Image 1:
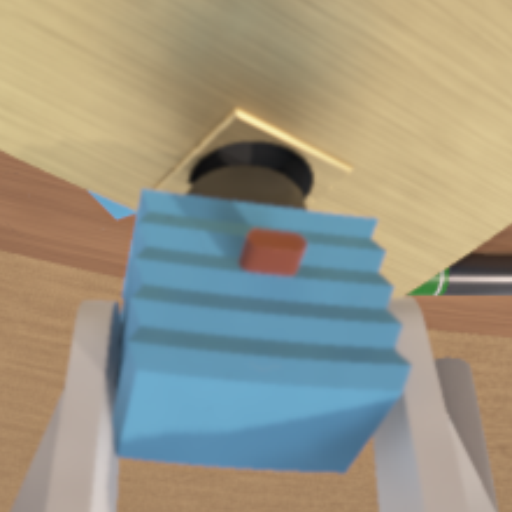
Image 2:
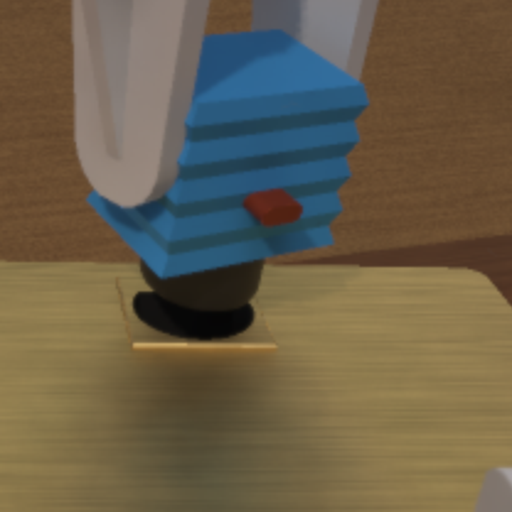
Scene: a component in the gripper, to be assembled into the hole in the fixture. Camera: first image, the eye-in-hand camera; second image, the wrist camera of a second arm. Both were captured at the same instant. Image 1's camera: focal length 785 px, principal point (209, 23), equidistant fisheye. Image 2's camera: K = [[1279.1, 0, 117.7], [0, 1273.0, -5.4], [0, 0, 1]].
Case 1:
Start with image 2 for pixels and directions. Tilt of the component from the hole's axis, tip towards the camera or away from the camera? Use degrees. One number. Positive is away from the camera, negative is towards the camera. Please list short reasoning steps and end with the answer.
If it were straight, the component would be seen about 63° from end-on
It's seen about 58° from end-on
Its back end leans 63 - 58 = 5° towards the camera, so its tip points away from the camera
=> 5
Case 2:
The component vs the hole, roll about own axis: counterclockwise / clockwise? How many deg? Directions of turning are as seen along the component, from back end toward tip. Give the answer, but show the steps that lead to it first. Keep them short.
Across its tip, its midline runs from (149, 287) to (243, 268)
Matched to the hole, that would run from (141, 272) to (253, 281)
So it's rolled about 25° counterclockwise
=> 25 degrees counterclockwise
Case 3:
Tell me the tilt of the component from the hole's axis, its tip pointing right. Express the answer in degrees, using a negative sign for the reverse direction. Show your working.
Tip at (198, 277)
30 mm back along its center line: (229, 128)
If it were straight, that would be at (213, 119)
The difference has a component of 16.9 px right
At about 5.88 px/mm, that's 16.9 / 5.88 = 2.9 mm
Its back end leans asin(2.9 / 30) = 6° that way, so its tip points left
=> -6
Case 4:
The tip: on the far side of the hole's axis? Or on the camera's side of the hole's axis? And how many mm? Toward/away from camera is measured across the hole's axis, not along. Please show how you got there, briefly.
Image 2: tip at (198, 277), hole at (193, 308)
Image 1: tip at (242, 210), hole at (251, 183)
Let g be the gap along the axis, d the offset away from image 2's camera, and s the offset to the right in image 2
s ≈ 0.3 mm
In image 2 it looks 5.5 mm out along the axis: 0.88 g + 0.47 d = 5.5
In image 1 it looks -1.6 mm across the axis (right is positive): -0.78 d - 0.62 s = -1.6
Solving: g = 5.3 mm, d = 1.8 mm
=> 1.8 mm to the far side
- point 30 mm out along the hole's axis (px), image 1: (258, 336)
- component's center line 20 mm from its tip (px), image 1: (247, 303)
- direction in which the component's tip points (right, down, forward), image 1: [0.00, -0.51, 0.86]
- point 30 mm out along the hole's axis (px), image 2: (208, 151)
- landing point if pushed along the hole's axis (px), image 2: (195, 303)
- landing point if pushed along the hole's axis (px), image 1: (241, 187)
